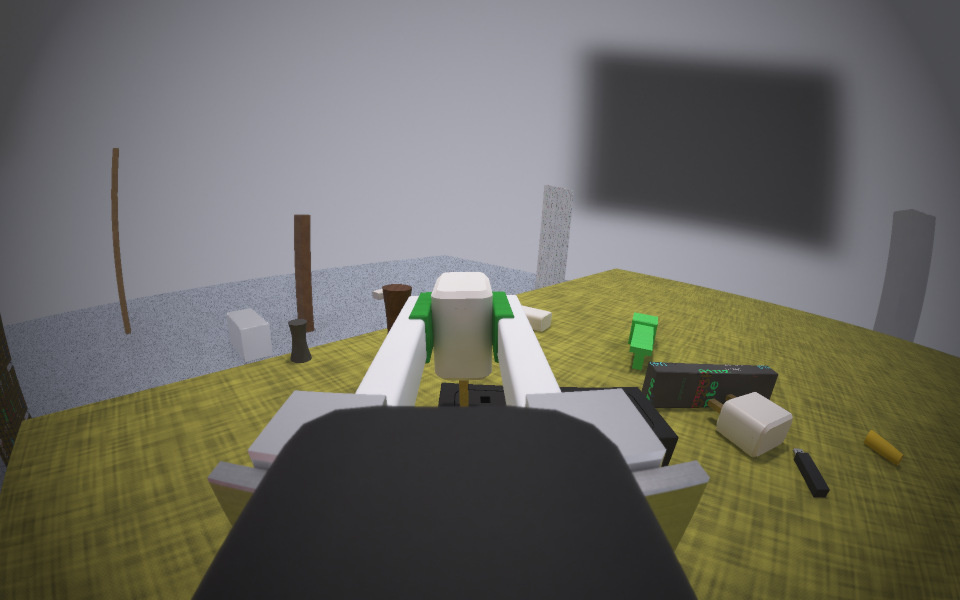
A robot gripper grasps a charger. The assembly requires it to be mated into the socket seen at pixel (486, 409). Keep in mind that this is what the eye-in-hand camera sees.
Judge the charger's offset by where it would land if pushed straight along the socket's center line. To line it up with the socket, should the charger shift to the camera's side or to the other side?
the other side
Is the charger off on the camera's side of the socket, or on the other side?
the camera's side
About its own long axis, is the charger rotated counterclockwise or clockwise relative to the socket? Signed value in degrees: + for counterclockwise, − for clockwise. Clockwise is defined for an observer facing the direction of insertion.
0
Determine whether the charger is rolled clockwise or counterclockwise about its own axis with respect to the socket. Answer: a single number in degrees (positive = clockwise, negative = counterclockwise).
0
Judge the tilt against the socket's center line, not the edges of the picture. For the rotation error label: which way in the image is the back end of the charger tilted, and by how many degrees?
Left, 4°
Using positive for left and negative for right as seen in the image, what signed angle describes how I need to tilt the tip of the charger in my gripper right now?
4°
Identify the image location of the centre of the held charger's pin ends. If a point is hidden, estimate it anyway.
[464, 392]
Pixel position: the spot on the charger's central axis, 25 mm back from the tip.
[463, 345]
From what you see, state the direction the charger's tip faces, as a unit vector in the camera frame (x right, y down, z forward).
[0.00, 0.96, 0.27]
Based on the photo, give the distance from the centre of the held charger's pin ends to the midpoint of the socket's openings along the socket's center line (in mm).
14.8
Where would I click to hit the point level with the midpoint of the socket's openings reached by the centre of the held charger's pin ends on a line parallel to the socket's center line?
[463, 416]
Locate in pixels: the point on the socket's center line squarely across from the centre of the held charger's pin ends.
[488, 385]
